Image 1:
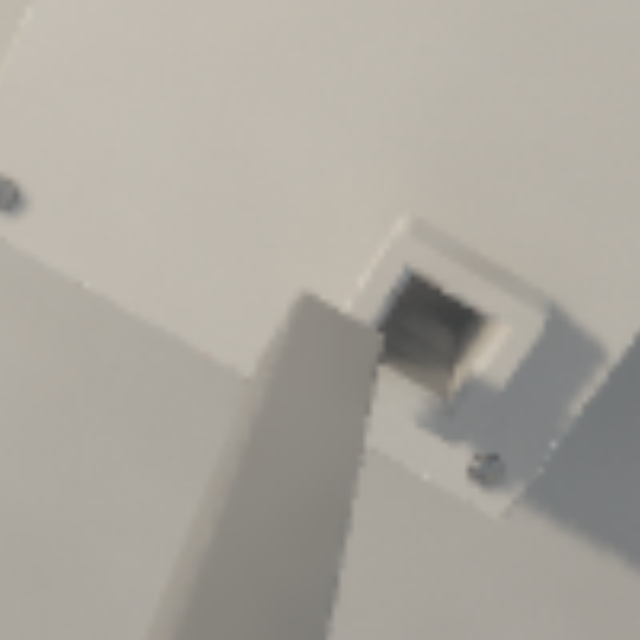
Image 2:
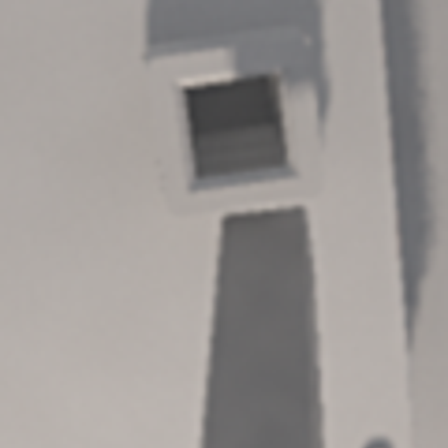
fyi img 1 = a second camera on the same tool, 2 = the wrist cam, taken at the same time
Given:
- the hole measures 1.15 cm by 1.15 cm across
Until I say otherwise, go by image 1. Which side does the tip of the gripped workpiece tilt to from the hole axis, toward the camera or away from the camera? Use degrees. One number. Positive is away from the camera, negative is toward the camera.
5

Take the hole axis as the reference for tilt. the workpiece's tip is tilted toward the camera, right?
no
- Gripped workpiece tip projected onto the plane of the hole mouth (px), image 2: x=258, y=215

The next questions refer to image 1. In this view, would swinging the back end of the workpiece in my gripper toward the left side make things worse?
No

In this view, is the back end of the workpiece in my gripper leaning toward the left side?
No
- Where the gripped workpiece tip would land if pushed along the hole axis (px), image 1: x=339, y=303
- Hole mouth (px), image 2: x=237, y=129
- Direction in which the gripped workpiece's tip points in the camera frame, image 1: [0.00, -0.36, 0.93]
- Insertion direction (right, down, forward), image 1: [0.06, -0.43, 0.90]
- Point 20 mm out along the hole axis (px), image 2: x=251, y=180

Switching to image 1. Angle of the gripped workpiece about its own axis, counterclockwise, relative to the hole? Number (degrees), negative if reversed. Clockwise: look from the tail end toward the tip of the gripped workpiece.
0
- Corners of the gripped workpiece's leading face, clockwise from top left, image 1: x=300, y=287, x=386, y=336, x=339, y=413, x=254, y=366
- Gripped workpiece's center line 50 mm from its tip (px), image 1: x=247, y=594
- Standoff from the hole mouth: 13.1 mm
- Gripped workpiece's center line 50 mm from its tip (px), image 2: x=265, y=435

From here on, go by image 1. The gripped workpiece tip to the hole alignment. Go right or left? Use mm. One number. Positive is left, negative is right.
-10.9
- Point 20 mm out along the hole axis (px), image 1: x=410, y=424
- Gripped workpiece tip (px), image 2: x=268, y=251
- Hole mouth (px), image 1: x=430, y=342
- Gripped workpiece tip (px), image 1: x=320, y=351
